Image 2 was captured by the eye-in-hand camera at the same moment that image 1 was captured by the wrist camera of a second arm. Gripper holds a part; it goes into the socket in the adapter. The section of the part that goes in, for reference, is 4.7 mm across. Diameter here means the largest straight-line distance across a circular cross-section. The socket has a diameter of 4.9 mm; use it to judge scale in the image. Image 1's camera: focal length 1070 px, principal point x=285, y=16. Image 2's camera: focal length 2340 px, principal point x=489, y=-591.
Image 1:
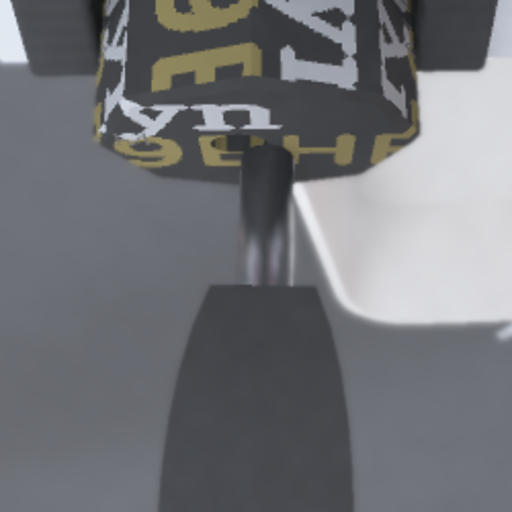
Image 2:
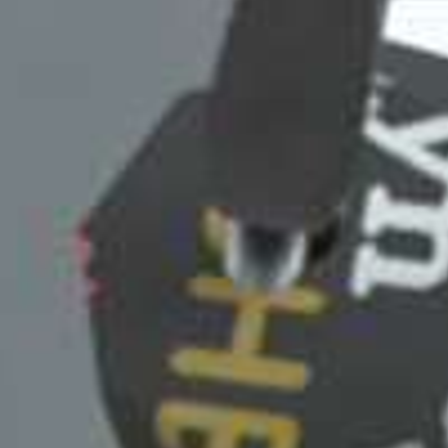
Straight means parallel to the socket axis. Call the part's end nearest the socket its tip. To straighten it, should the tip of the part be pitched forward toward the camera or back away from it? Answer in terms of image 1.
The tip should be pitched forward toward the camera.
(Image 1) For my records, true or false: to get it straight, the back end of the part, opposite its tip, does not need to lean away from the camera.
False
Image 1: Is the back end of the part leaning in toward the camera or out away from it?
toward
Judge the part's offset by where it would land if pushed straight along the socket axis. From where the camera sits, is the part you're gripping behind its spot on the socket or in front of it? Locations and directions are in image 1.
Behind
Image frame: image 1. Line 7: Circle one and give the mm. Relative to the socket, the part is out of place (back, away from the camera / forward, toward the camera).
Back, away from the camera, 1.9 mm
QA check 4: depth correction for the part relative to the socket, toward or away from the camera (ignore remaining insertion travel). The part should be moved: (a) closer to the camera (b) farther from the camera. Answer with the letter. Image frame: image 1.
a
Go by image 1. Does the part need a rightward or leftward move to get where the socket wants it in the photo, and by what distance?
Leftward, 2.5 mm
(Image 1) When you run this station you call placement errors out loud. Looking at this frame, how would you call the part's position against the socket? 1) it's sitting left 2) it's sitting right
2
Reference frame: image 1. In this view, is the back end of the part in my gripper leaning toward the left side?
Yes
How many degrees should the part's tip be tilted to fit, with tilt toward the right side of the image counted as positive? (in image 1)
-2°
